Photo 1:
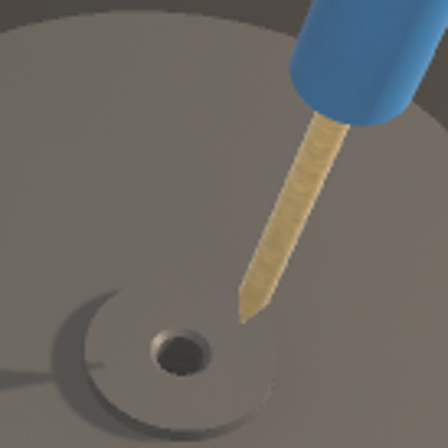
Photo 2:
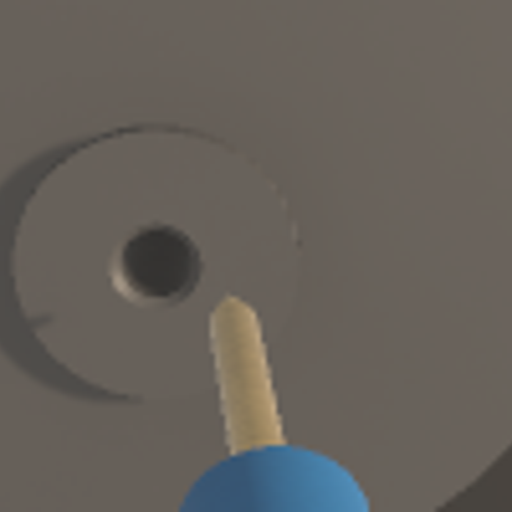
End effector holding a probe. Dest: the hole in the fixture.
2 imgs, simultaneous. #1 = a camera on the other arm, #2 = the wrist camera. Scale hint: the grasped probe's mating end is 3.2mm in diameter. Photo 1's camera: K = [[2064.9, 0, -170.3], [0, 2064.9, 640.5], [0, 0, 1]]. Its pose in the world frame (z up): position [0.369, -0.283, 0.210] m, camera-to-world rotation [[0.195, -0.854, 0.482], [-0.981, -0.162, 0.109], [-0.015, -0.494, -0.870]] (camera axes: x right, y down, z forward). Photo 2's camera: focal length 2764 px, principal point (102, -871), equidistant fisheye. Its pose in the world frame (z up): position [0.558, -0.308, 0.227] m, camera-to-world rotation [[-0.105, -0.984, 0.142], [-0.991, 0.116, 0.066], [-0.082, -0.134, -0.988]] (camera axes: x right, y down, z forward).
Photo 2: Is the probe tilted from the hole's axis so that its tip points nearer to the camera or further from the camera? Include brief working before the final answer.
If it were straight, the probe would be seen about 17° from end-on
It's seen about 21° from end-on
Its tail end leans 21 - 17 = 4° further from the camera, so its tip points nearer to the camera
=> nearer

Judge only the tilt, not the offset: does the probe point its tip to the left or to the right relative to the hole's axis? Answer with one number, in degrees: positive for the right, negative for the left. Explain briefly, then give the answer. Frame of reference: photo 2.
Tip at (228, 298)
30 mm back along its center line: (262, 476)
If it were straight, that would be at (208, 444)
The difference has a component of 59.2 px to the right
At about 17.66 px/mm, that's 59.2 / 17.66 = 3.4 mm
Its tail end leans asin(3.4 / 30) = 7° that way, so its tip points to the left
=> -7

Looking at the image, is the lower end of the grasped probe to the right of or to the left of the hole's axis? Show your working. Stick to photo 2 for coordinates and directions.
Tip at (228, 298), hole at (155, 266)
Gap along the axis ≈ 7.2 mm
Pushed straight in, it lands at (232, 270)
Its miss has a component of 76.4 px to the right
Scale that way ≈ 14.38 px/mm
Offset = 76.4 / 14.38 = 5.3 mm
=> right
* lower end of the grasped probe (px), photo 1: (242, 321)
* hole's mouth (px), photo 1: (180, 352)
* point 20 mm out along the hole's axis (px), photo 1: (208, 223)
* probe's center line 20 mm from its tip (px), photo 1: (295, 201)
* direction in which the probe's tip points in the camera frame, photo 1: [-0.06, 0.41, 0.91]
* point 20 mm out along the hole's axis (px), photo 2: (135, 351)
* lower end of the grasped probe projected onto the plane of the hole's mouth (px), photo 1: (231, 365)

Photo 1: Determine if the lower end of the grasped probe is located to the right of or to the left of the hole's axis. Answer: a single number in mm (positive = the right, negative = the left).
5.4

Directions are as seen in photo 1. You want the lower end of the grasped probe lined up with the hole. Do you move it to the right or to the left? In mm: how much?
5.4 mm left

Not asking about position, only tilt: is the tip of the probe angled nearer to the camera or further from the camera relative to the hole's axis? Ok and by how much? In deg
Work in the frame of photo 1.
4° further

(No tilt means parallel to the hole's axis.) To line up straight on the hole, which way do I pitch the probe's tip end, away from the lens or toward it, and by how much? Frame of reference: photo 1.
Toward the lens, 4°

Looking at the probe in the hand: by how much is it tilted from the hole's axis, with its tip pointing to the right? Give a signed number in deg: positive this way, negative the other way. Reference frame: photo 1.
-6

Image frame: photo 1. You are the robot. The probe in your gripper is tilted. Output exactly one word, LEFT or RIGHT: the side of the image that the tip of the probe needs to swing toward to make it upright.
RIGHT
